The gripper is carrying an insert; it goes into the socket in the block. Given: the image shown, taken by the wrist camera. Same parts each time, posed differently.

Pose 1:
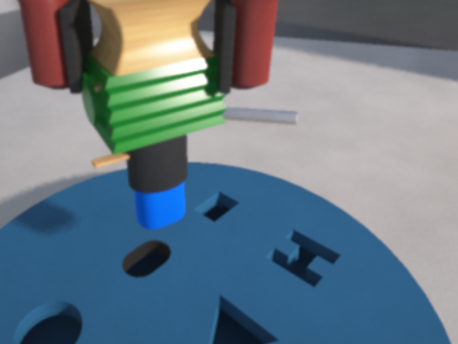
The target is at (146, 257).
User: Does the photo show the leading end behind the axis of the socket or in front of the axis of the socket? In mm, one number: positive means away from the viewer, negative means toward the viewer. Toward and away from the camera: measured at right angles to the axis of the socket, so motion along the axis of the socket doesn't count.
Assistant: -6.4

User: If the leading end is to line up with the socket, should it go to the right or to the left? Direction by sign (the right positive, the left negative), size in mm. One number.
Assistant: -4.8

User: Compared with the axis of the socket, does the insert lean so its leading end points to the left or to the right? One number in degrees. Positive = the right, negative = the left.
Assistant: -1

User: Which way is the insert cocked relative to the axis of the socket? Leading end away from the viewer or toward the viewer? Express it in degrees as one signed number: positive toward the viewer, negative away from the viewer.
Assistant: 0

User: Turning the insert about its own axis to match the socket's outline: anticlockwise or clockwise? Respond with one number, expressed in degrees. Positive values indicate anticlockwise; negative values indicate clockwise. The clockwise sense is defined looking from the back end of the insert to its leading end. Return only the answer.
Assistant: 17

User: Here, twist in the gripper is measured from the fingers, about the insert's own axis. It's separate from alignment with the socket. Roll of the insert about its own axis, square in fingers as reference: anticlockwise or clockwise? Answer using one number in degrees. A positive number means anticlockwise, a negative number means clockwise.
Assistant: 27

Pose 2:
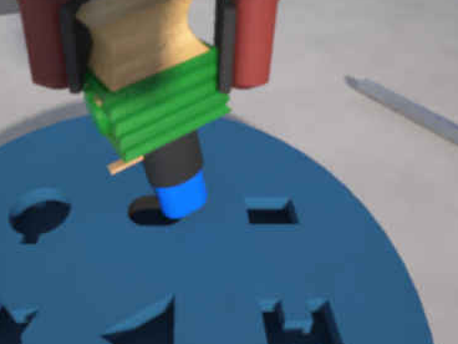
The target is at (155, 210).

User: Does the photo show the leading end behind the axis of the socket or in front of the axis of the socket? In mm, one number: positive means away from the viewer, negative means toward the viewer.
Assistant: -0.5

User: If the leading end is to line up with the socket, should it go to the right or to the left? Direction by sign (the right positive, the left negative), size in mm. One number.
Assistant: -7.6

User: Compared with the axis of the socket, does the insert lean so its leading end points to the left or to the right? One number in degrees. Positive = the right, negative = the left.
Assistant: 12

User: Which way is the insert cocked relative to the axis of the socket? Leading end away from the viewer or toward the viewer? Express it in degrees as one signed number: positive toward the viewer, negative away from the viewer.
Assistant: 3

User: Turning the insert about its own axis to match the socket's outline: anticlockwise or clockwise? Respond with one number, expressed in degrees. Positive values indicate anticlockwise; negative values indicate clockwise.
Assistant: -28

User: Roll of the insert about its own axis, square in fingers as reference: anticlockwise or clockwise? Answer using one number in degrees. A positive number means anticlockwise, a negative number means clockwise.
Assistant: 28

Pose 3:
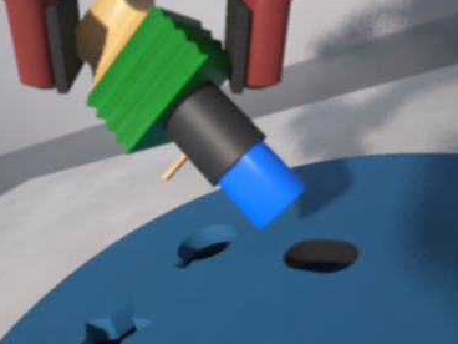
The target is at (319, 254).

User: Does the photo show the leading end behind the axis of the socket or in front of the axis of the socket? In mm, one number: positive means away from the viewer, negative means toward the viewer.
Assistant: -3.2

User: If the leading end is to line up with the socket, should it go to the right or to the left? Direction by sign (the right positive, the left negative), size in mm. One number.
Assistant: 3.3

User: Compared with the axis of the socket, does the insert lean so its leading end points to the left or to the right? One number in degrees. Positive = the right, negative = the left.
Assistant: 24

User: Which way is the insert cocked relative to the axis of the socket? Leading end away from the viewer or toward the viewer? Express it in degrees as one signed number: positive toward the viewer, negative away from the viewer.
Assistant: 22

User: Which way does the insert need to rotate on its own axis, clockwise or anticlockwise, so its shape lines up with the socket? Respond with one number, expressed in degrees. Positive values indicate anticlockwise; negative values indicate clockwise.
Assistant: -23

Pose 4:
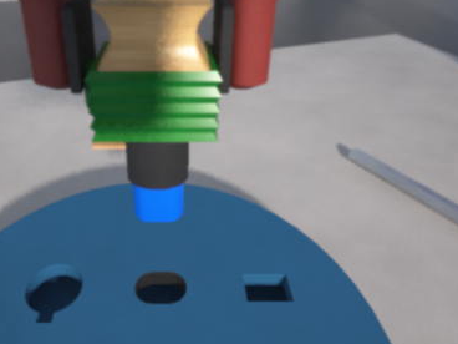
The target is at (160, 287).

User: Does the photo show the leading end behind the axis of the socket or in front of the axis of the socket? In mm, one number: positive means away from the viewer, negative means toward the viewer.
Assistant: 0.0

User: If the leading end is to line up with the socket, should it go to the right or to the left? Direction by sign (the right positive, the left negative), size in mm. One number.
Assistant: 0.0

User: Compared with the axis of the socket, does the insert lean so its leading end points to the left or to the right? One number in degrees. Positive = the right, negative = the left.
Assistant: 0

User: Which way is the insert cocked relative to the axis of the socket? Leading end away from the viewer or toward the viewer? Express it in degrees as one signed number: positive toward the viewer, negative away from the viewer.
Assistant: 0

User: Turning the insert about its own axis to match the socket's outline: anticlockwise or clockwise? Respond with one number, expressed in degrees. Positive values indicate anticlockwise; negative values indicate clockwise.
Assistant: 0

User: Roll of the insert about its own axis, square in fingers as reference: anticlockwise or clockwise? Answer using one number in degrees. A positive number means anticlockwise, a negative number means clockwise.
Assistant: 0

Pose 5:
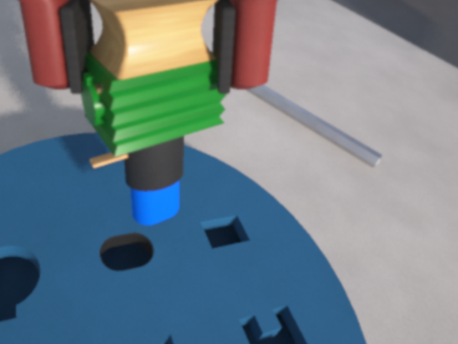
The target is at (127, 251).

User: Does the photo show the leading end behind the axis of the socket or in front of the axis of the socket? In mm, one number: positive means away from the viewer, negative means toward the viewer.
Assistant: 2.9

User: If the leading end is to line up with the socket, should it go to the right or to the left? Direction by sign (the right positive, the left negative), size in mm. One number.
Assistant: -4.7

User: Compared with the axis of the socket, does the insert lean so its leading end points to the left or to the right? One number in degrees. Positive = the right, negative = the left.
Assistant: 13

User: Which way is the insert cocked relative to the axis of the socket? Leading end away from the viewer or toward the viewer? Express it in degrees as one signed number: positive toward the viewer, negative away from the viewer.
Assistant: 9

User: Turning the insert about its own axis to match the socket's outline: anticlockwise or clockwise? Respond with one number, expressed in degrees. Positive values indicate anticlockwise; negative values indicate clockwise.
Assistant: -9

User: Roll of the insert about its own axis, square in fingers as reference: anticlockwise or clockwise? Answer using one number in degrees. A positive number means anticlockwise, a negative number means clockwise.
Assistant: 29

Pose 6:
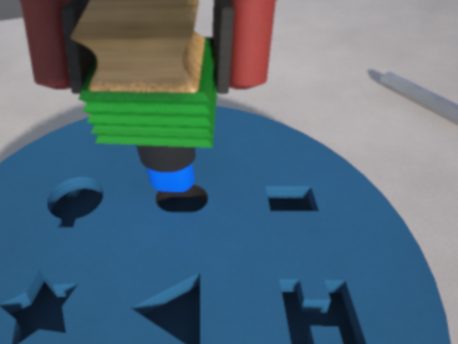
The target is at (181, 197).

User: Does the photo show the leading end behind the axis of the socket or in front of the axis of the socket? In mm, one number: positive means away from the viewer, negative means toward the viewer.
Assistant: 1.7

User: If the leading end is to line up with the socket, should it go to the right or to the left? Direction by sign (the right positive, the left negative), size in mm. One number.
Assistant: 2.3

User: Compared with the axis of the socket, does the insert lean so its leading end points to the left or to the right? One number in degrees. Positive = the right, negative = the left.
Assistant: 4

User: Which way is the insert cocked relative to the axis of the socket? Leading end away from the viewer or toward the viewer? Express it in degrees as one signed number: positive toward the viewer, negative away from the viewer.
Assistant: -10

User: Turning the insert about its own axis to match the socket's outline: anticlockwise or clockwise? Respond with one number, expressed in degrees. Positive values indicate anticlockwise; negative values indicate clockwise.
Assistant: 6

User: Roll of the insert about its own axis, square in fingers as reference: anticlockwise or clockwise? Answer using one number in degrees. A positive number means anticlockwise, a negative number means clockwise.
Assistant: -8

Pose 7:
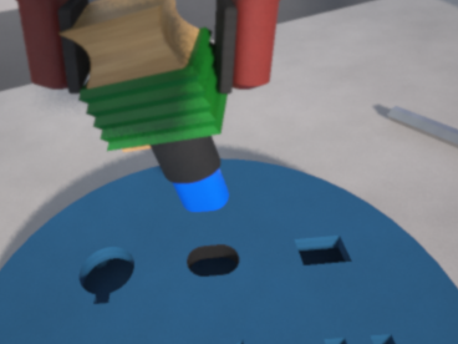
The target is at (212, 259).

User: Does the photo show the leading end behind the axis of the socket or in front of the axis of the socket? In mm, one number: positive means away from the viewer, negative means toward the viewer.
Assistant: 0.1

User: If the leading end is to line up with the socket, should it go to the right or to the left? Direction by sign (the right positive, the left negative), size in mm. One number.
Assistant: -0.1

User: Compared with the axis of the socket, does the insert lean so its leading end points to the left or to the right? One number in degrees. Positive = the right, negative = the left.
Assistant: 12

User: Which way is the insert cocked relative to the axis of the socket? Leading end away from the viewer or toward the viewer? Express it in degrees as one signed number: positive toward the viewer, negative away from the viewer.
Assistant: -2

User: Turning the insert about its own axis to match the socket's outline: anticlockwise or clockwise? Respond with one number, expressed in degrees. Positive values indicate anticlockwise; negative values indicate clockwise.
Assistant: 13

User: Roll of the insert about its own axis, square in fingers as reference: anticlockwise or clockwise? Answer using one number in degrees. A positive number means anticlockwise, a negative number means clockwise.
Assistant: -12

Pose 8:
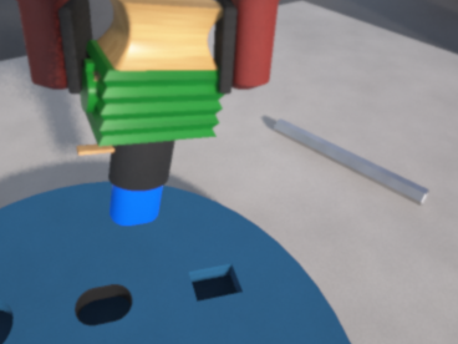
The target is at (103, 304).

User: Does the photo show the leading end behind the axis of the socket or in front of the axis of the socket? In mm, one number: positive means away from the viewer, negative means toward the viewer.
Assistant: 7.0

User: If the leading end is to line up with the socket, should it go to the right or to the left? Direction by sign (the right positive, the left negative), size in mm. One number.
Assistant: -9.4

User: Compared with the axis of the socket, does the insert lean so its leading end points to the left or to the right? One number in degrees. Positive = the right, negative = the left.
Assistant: -9

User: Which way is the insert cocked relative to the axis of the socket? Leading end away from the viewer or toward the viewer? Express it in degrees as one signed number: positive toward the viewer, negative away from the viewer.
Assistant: 4

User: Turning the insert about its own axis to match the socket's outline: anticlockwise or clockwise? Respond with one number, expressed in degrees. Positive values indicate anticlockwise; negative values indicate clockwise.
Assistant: -9

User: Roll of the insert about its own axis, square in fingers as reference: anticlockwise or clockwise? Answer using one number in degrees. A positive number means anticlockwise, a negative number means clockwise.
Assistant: 22
